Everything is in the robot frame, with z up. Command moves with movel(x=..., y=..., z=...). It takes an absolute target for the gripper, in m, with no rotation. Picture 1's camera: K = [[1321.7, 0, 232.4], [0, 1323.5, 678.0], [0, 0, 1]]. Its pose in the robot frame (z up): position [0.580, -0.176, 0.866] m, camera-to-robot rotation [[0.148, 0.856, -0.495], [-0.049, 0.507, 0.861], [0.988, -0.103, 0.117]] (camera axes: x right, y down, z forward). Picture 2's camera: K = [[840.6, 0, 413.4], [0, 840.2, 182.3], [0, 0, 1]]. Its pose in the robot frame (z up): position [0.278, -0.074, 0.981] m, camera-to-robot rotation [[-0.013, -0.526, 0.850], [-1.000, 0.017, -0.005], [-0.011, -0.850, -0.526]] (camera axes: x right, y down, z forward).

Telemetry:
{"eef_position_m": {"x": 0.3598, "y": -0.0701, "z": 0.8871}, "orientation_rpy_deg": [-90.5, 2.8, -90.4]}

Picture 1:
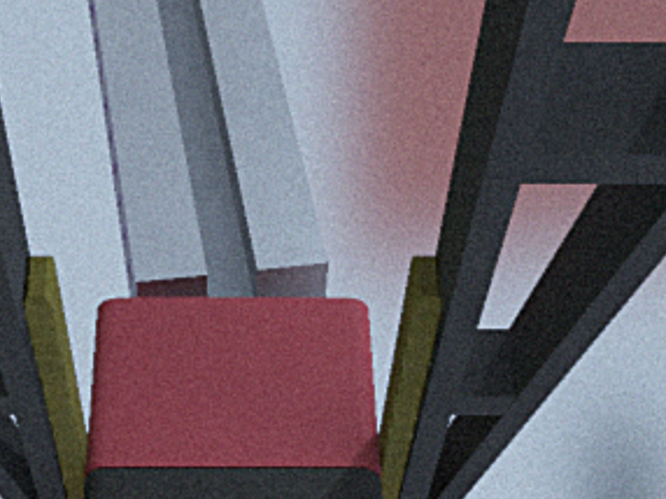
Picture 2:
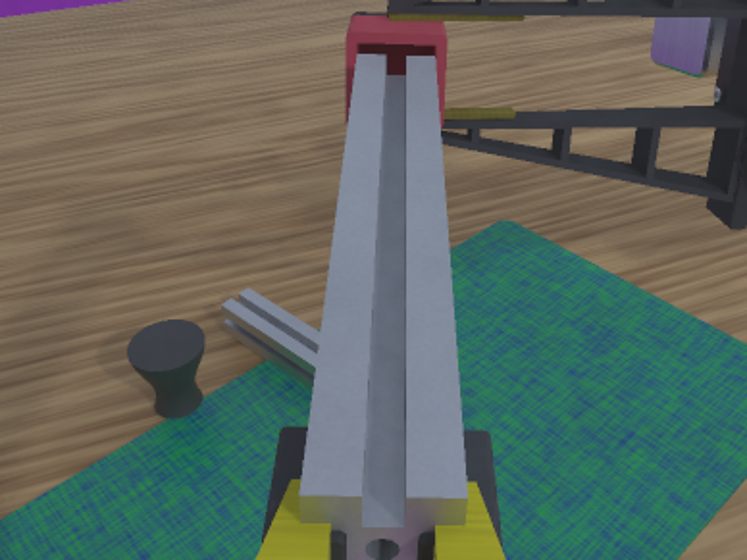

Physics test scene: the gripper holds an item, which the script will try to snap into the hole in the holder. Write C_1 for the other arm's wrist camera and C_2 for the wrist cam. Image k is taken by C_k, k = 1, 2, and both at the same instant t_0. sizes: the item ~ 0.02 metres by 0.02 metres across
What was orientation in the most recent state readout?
[-90.5, 2.8, -90.4]
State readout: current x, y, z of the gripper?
{"x": 0.3598, "y": -0.0701, "z": 0.8871}
